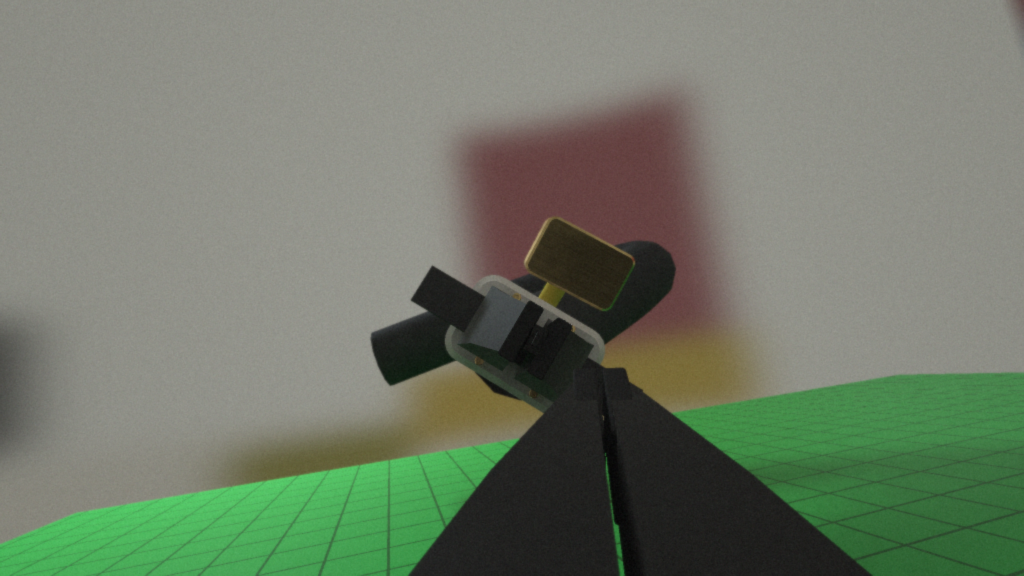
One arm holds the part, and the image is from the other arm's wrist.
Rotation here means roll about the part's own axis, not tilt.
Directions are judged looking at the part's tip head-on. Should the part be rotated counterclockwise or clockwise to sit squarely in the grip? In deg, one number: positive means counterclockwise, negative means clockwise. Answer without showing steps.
-4
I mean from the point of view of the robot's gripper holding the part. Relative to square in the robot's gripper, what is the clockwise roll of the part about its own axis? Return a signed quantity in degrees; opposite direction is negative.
4
